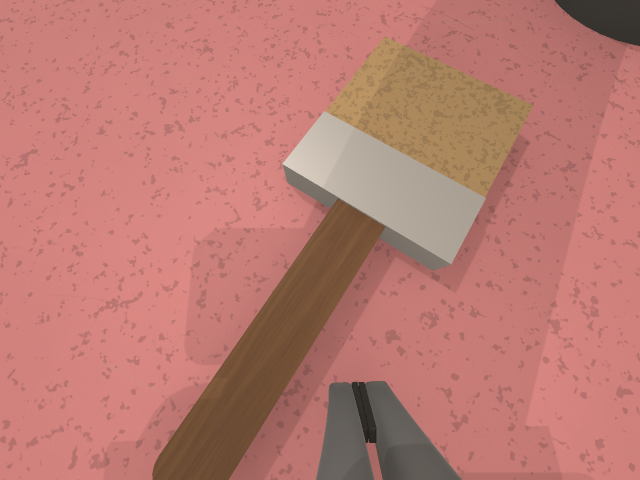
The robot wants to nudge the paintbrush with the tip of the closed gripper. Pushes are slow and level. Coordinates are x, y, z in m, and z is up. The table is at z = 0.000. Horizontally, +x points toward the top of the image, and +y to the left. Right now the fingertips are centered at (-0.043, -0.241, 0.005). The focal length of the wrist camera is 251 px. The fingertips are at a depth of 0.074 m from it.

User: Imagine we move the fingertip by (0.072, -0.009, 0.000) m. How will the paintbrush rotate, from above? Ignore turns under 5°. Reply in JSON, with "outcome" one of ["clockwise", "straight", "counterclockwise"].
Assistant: {"outcome": "straight"}
